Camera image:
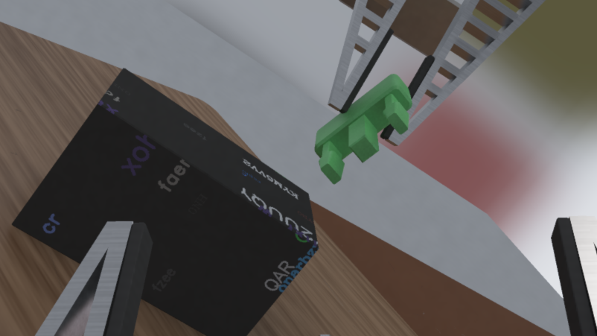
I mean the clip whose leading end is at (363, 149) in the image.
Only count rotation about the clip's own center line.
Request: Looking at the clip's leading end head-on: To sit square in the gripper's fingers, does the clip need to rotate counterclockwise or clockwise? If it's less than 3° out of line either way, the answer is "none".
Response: counterclockwise
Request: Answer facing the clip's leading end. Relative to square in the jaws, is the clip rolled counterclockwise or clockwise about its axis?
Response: clockwise
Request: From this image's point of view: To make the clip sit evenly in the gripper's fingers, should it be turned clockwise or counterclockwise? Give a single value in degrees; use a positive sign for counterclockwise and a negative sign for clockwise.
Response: 19.1
